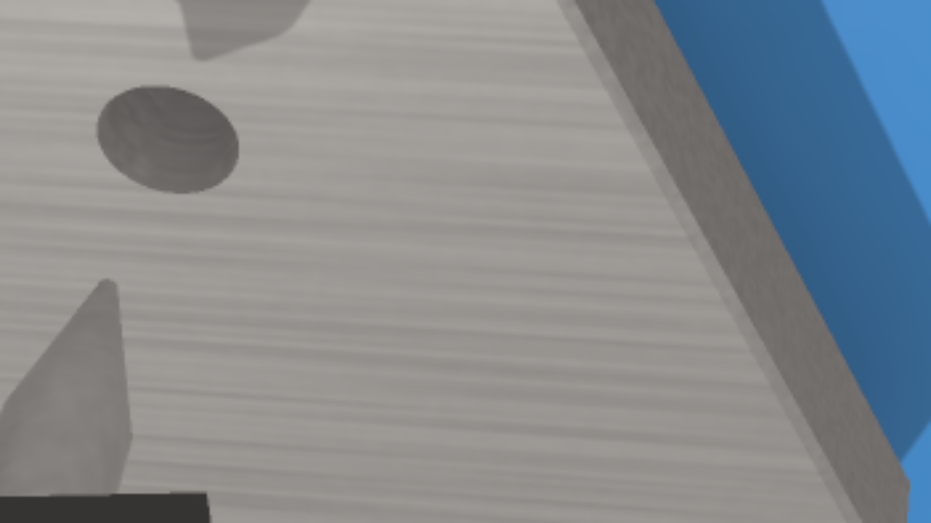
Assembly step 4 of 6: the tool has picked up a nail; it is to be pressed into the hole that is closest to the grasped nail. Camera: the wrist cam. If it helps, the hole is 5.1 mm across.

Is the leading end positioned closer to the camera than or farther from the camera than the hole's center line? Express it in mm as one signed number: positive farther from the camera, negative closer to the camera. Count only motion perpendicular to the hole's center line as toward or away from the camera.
0
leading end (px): [108, 286]
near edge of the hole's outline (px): [182, 89]
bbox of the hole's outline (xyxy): [96, 85, 239, 193]
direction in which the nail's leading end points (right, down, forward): [0.15, -0.73, 0.67]
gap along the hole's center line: 8 mm
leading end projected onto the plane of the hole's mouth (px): [155, 126]
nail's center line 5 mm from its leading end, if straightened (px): [76, 395]
